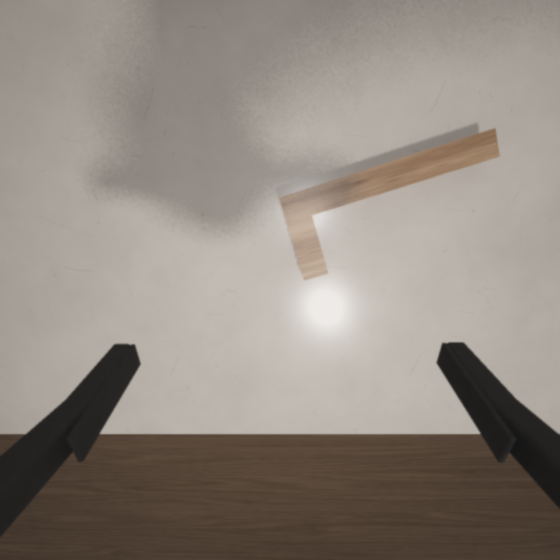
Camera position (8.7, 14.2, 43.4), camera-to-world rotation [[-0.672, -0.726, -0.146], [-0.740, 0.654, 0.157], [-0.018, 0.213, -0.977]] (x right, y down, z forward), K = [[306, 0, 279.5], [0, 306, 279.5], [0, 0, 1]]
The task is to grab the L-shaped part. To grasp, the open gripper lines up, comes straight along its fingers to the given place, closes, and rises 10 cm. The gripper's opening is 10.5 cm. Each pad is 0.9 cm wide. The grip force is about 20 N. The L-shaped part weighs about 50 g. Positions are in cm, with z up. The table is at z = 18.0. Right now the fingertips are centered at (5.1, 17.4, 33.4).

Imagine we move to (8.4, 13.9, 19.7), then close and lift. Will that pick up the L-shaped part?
Yes
